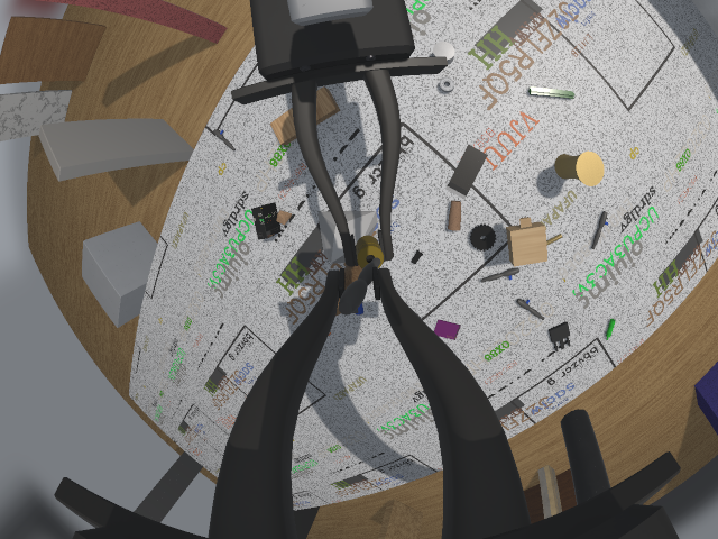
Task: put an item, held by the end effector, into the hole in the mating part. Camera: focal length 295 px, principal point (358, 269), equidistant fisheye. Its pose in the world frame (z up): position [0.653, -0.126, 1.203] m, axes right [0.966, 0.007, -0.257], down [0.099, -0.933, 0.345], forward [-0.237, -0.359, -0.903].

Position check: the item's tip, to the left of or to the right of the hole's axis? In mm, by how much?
2.8 mm right
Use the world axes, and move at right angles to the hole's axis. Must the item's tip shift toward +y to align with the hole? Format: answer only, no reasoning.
no
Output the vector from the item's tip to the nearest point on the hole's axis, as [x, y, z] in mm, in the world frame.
[-2.1, -2.2, 0.7]
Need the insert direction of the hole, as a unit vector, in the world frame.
[-0.30, 0.00, -0.95]
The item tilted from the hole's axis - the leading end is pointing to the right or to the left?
right
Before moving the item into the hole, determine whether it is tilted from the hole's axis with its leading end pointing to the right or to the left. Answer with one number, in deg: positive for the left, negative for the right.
-19
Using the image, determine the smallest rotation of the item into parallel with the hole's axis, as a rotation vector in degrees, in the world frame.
[-2, 19, 1]
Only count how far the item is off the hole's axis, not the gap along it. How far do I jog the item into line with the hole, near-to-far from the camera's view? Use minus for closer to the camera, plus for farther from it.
+1.6 mm
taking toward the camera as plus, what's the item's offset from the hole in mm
+1.6 mm
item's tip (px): (376, 261)
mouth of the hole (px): (370, 258)
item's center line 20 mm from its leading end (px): (366, 276)
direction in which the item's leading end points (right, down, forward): [0.28, -0.37, 0.88]
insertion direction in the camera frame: [-0.04, -0.36, 0.93]
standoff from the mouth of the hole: 10.5 mm
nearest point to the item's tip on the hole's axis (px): (372, 265)
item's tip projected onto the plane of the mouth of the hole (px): (374, 255)
